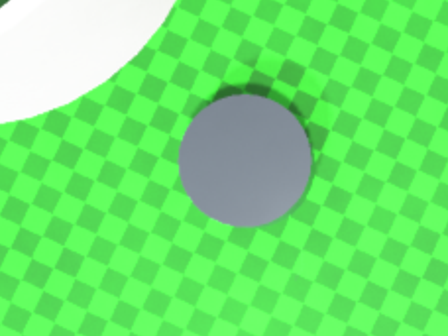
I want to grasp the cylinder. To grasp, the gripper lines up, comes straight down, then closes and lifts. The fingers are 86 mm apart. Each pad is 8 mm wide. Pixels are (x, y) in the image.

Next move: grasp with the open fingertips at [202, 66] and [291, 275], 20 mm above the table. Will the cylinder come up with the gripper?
Yes.
